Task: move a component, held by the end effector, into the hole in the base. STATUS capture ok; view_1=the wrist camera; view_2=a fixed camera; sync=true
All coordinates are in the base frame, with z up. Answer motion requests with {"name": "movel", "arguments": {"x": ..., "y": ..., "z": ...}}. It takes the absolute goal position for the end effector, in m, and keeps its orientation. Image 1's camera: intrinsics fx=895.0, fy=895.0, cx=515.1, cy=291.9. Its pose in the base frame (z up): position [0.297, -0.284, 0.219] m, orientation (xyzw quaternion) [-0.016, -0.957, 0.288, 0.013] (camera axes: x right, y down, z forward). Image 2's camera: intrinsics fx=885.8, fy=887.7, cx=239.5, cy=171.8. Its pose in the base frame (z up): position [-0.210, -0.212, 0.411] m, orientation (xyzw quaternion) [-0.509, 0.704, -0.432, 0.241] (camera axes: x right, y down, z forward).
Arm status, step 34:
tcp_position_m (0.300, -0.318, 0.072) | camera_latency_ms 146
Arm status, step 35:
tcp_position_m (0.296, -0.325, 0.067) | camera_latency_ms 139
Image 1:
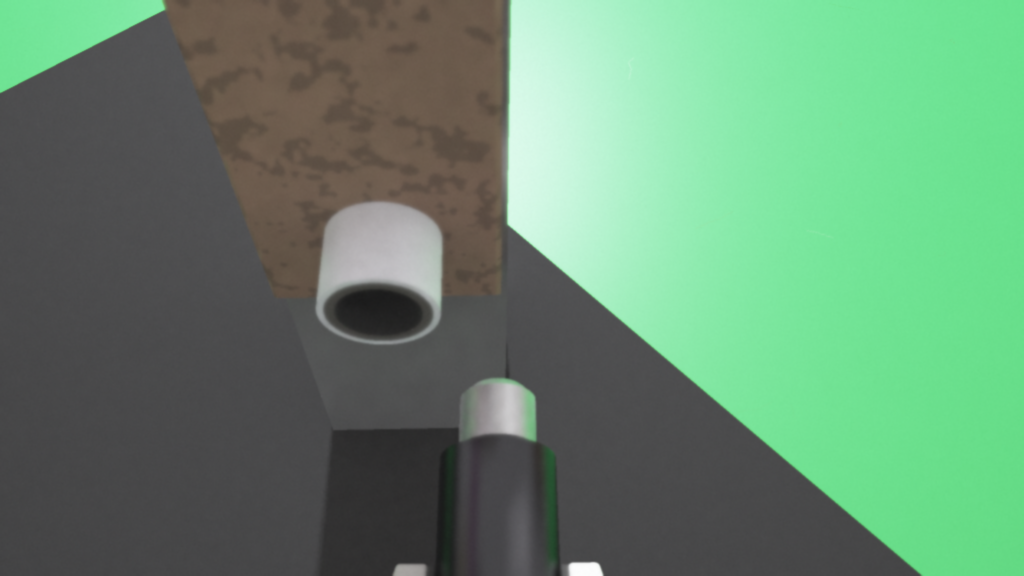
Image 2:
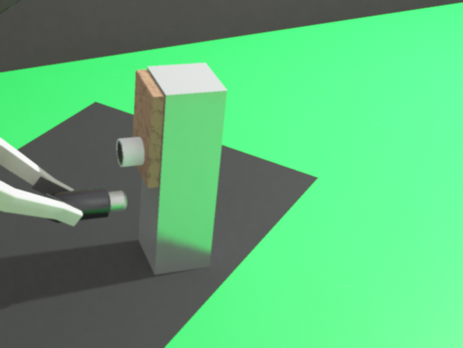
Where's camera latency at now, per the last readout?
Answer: 139 ms

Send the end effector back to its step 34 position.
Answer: {"name": "movel", "arguments": {"x": 0.300, "y": -0.318, "z": 0.072}}

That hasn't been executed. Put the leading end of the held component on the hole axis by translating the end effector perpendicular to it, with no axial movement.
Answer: {"name": "movel", "arguments": {"x": 0.315, "y": -0.325, "z": 0.094}}

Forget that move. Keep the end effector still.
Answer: {"name": "movel", "arguments": {"x": 0.296, "y": -0.325, "z": 0.067}}
